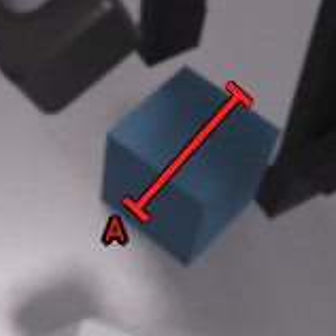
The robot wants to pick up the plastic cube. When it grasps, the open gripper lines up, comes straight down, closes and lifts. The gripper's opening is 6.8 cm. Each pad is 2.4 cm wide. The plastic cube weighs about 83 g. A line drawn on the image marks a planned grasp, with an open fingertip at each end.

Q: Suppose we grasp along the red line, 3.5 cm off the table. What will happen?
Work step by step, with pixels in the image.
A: Open fingertips: (135, 209) and (239, 94)
Way in: clear.
The fingers overlap it by 1.0 cm from their tips.
Width at the pads: 4.6 cm
Once gripped, the pads press on it head-on.
Weight: about 83 g
Center of mass: (185, 166), 0.1 cm horizontally from the middle of where it's gripped
The pads can hold that.
Answer: It's held firmly, and lifts cleanly.
